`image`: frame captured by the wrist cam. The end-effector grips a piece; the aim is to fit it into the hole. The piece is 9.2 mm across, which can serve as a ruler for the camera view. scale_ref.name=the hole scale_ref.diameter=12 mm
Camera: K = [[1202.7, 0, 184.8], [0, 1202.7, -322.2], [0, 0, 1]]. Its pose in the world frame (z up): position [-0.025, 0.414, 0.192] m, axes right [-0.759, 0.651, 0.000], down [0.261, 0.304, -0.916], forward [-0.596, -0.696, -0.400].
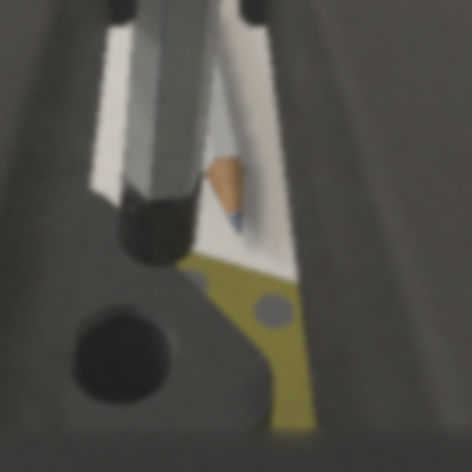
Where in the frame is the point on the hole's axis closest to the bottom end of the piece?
(119, 228)
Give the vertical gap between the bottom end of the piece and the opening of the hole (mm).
21
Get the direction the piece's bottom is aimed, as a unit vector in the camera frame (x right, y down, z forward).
[-0.07, 0.90, 0.43]
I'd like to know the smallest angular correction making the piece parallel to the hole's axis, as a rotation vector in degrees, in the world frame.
[4, 2, 0]
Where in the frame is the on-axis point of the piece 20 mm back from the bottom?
(168, 107)
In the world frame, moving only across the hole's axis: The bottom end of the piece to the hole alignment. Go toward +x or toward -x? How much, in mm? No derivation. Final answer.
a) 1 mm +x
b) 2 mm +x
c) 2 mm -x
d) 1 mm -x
b
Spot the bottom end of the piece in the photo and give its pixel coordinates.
(156, 238)
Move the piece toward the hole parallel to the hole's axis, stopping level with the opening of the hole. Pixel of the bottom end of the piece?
(158, 363)
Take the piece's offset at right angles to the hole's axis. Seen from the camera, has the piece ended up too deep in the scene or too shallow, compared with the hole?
Too shallow
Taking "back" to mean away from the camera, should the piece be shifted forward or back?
back
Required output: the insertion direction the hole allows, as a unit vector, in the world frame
[0.00, 0.00, -1.00]
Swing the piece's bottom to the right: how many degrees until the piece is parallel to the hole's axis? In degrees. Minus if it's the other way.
4
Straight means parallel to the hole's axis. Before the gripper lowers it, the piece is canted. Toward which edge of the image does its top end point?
Right
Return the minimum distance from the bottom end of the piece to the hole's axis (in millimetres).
5
